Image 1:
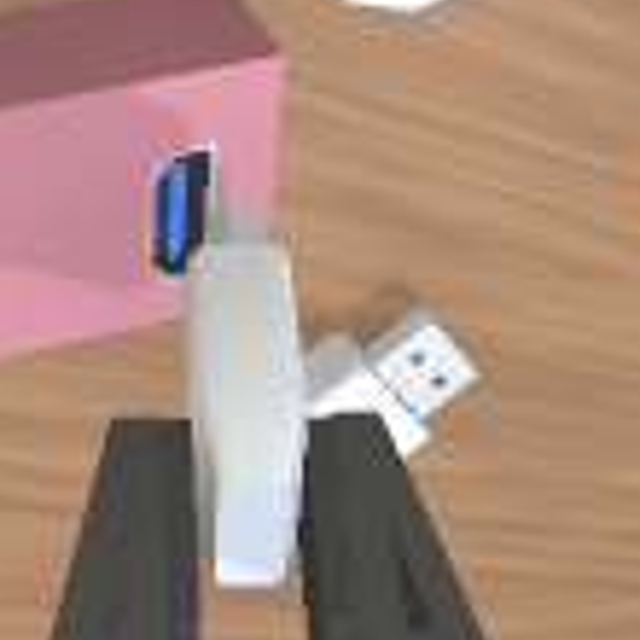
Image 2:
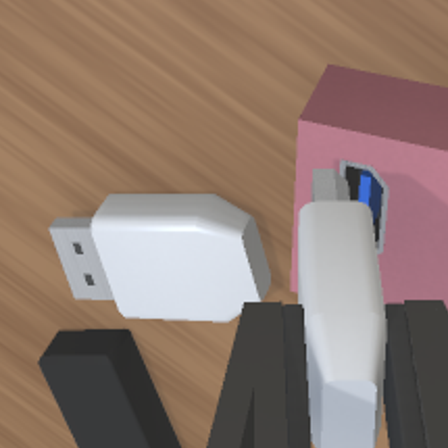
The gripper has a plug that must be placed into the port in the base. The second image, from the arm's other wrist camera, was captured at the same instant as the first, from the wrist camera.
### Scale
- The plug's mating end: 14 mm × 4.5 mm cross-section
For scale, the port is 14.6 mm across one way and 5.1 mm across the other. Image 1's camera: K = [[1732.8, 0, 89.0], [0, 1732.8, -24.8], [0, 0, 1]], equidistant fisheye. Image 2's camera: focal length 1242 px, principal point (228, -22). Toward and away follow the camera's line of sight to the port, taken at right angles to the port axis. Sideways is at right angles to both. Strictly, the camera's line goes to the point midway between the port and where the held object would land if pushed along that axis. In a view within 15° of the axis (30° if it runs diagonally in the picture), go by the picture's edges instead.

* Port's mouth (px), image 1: (180, 217)
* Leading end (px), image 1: (229, 260)
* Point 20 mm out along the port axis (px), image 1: (266, 363)
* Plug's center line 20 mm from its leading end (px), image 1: (242, 414)
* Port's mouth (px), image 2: (361, 214)
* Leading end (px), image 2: (329, 210)
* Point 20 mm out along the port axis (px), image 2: (318, 317)
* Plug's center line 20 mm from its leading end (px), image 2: (339, 328)
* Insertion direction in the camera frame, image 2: [0.34, -0.45, 0.83]
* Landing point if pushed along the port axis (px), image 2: (337, 191)
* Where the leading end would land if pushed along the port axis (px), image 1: (212, 232)
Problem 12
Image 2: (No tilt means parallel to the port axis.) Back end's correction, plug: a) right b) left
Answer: b
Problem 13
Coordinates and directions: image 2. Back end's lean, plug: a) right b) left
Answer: a
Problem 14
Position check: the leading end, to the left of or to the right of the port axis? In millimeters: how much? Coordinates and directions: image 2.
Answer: 4.0 mm left
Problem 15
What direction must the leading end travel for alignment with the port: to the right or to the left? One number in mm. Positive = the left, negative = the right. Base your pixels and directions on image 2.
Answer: -4.0
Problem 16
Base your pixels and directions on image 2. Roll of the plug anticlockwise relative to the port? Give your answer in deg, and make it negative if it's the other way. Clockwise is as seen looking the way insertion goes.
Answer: 2
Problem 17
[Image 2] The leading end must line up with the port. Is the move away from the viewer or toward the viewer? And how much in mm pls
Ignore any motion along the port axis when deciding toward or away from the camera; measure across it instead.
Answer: 1.8 mm away
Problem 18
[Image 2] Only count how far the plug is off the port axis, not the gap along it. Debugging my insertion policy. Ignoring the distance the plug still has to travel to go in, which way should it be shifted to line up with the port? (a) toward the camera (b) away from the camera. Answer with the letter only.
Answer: b
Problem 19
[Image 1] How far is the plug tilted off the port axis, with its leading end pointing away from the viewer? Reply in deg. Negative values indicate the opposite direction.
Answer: 10
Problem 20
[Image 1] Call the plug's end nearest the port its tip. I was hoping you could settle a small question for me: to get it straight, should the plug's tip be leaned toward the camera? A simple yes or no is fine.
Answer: Yes
